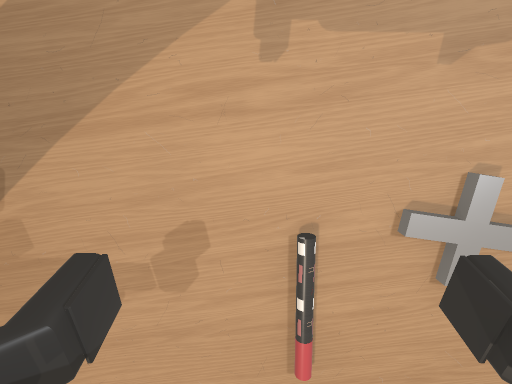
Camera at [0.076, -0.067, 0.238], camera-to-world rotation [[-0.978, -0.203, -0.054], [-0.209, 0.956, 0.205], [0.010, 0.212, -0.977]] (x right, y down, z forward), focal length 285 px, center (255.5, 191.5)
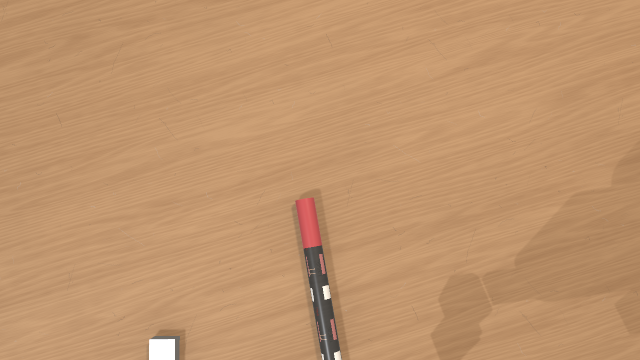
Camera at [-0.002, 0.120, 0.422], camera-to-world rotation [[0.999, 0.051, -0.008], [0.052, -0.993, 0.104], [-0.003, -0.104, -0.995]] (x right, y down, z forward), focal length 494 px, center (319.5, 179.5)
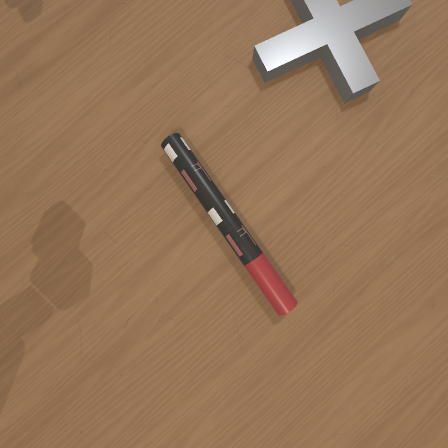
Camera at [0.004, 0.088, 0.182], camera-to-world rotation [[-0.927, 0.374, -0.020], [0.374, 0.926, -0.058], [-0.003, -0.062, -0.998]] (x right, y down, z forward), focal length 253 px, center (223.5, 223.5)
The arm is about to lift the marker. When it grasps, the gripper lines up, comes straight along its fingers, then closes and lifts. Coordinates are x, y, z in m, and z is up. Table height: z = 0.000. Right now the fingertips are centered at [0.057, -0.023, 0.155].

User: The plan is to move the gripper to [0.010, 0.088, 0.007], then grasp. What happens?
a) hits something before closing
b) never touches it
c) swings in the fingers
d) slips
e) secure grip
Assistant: e

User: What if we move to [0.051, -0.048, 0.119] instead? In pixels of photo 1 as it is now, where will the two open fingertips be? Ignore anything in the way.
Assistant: [175, 186] and [426, 188]

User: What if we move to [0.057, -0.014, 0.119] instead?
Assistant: [151, 256] and [389, 257]

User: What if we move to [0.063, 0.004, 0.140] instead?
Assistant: [110, 318] and [384, 319]
